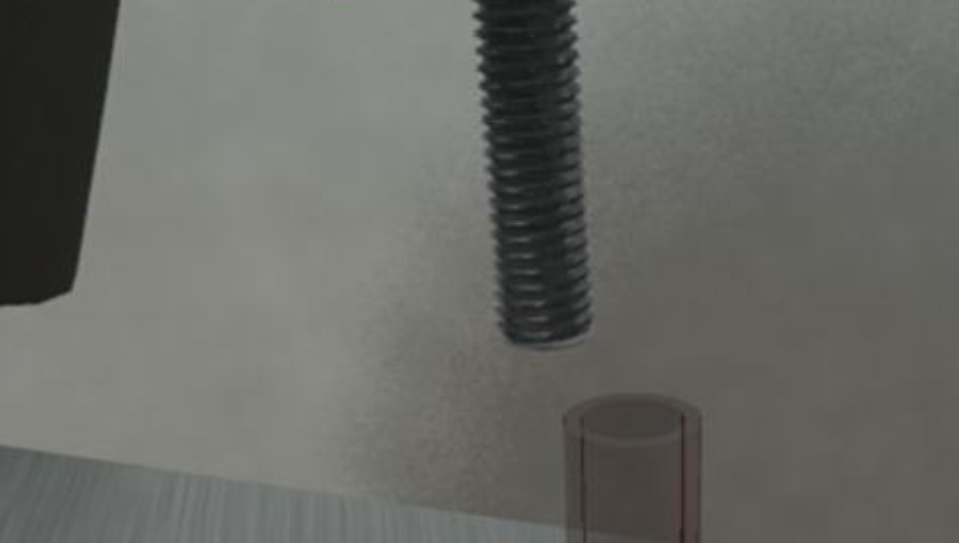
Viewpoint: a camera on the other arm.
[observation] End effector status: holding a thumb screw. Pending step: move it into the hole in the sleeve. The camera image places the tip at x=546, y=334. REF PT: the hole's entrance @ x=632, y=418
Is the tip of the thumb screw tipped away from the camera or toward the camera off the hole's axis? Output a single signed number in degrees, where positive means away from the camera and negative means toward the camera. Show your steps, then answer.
If it were straight, the thumb screw would be seen about 71° from end-on
It's seen about 69° from end-on
Its back end leans 71 - 69 = 2° toward the camera, so its tip points away from the camera
Answer: +2

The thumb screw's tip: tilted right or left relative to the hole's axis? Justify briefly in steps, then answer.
Tip at x=546, y=334
20 mm back along its center line: x=529, y=84
If it were straight, that would be at x=539, y=83
The difference has a component of 9.6 px left
At about 13.37 px/mm, that's 9.6 / 13.37 = 0.7 mm
Its back end leans asin(0.7 / 20) = 2° that way, so its tip points right
Answer: right

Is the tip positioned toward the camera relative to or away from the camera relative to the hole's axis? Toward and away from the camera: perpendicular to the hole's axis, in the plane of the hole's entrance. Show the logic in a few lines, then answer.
Tip at x=546, y=334, hole at x=632, y=418
Gap along the axis ≈ 10.2 mm
Pushed straight in, it lands at x=550, y=450
Its miss has a component of 30.4 px toward the camera
Scale that way ≈ 4.73 px/mm
Offset = 30.4 / 4.73 = 6.4 mm
Answer: toward

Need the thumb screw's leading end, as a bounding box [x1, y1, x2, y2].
[498, 317, 594, 352]

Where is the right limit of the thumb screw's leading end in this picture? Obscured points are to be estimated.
x=594, y=331

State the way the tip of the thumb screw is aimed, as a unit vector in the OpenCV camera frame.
[0.03, 0.94, 0.34]
